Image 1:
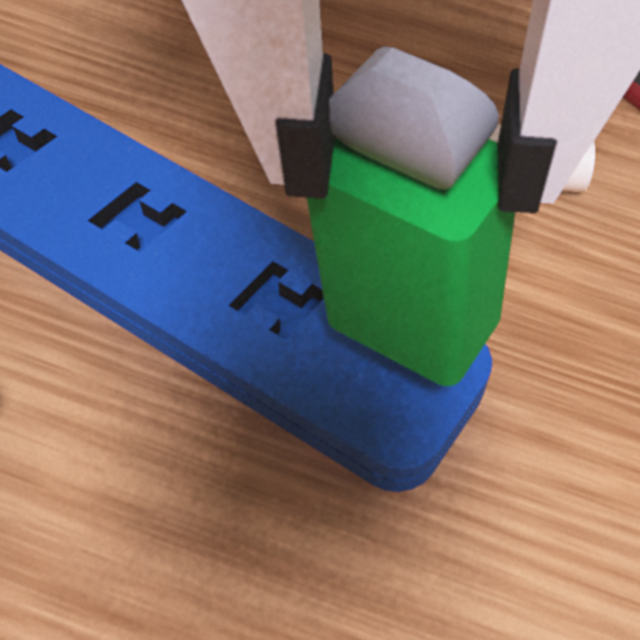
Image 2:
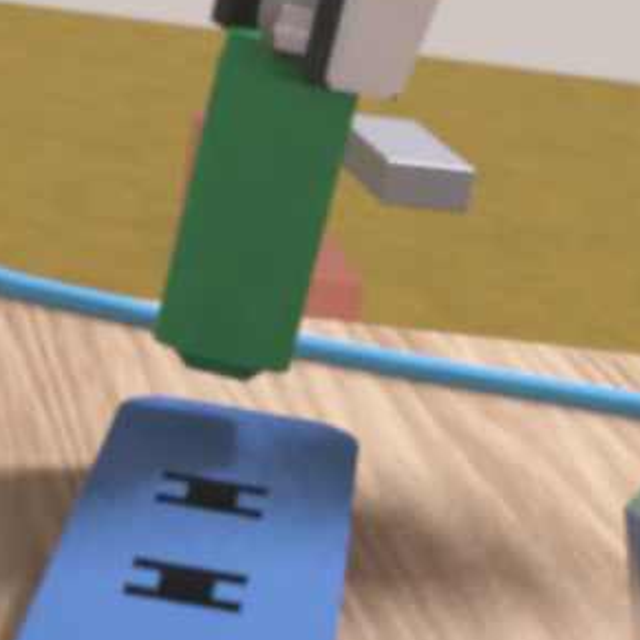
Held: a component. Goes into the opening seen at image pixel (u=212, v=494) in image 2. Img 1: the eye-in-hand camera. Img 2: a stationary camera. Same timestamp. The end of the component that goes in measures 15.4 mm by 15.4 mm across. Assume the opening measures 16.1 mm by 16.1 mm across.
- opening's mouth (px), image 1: (279, 299)
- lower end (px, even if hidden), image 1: (414, 333)
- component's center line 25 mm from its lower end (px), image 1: (413, 262)
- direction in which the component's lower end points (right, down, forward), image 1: [-0.03, 0.56, 0.83]
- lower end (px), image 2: (218, 365)
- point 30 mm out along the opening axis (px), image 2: (242, 301)
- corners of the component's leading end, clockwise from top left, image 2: (191, 349), (249, 363), (244, 382), (186, 368)
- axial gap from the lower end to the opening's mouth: 10.8 mm
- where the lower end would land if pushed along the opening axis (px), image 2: (208, 430)
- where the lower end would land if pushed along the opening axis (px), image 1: (410, 360)
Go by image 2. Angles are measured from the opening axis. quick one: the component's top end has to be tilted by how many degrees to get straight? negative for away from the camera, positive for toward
-4°
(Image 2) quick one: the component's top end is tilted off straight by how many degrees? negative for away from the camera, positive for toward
+4°
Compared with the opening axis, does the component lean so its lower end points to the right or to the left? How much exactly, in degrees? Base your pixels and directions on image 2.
5° left
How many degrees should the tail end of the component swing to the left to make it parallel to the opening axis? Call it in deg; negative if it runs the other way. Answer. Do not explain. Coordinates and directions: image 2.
+5
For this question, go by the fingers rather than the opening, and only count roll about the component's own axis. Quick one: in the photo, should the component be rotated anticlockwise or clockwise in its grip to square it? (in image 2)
It should be rotated anticlockwise in its grip.
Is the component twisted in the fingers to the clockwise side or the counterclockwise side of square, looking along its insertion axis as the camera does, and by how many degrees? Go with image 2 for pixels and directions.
the clockwise side, 29 degrees
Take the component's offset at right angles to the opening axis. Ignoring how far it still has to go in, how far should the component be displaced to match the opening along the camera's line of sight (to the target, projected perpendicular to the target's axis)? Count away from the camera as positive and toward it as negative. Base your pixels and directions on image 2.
-33.3 mm
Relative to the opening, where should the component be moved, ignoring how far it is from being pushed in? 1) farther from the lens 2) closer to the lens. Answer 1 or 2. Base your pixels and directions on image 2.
2
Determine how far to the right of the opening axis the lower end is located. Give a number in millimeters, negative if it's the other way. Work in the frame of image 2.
-2.2
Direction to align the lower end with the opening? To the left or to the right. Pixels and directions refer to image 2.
right
